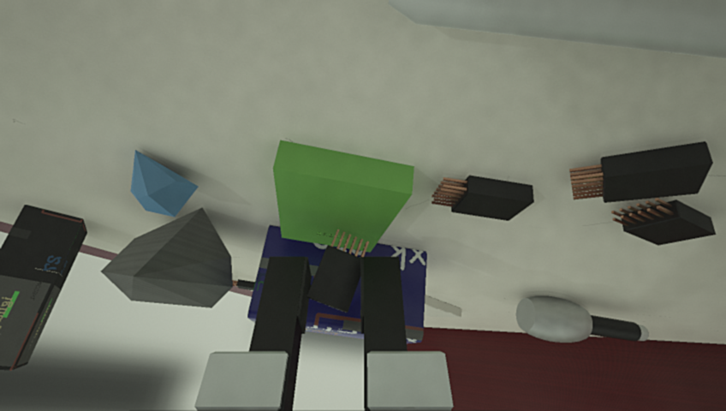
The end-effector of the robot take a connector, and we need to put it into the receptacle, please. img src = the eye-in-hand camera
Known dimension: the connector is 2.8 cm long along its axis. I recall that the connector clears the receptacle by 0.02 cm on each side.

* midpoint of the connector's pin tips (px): (352, 236)
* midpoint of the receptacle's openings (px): (333, 236)
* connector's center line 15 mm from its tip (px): (339, 271)
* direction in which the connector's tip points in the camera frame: [0.34, -0.89, 0.31]
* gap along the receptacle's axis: 1.7 mm
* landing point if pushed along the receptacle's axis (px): (353, 232)
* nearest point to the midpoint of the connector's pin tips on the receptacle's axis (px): (333, 240)

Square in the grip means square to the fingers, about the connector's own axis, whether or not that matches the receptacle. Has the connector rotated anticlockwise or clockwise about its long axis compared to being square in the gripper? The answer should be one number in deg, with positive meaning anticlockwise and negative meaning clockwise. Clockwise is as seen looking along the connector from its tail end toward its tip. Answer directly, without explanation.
-11

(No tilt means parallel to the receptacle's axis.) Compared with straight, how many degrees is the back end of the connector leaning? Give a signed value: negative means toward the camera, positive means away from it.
+5°

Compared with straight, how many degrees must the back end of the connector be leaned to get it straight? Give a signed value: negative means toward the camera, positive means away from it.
-5°

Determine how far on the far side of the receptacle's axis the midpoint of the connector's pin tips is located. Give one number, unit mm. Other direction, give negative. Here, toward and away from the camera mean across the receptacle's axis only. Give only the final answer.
-8.8

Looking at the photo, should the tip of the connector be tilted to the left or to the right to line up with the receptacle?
To the left.

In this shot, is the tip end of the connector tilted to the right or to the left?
It's tilted to the right.
